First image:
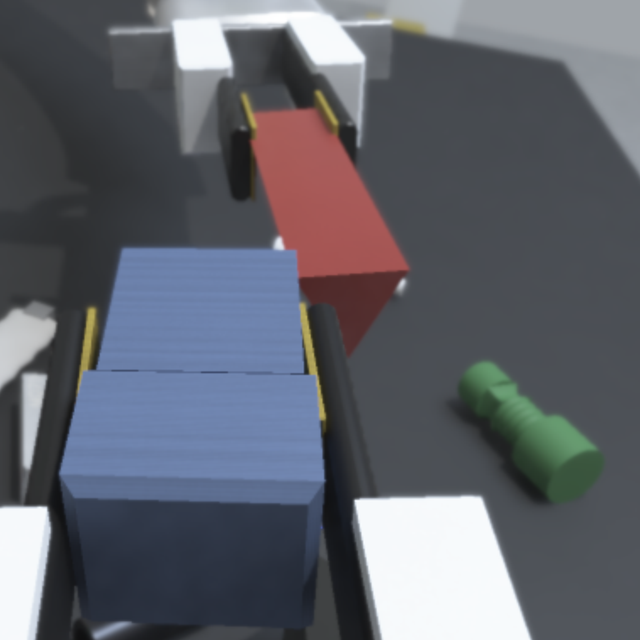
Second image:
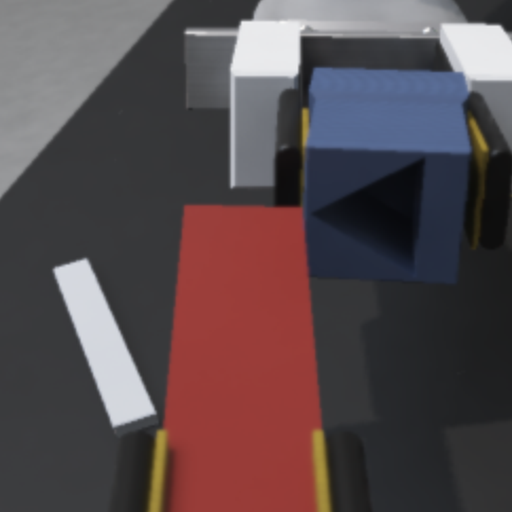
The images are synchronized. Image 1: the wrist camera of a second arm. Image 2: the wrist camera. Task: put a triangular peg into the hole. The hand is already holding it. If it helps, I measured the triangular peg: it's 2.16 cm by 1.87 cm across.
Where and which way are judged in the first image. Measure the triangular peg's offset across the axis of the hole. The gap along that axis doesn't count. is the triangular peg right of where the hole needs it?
yes
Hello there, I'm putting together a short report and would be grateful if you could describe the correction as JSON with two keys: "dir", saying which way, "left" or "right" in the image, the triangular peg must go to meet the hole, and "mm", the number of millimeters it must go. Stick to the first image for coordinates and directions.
{"dir": "left", "mm": 26}
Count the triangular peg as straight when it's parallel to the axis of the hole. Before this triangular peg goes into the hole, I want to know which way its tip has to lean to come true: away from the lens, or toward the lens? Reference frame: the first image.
Away from the lens
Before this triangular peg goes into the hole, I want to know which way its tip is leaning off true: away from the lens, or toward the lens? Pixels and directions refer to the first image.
Toward the lens
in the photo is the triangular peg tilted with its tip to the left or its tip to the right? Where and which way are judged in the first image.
right
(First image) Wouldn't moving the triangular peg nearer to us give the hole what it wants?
Yes
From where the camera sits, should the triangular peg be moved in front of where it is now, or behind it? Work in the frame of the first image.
in front
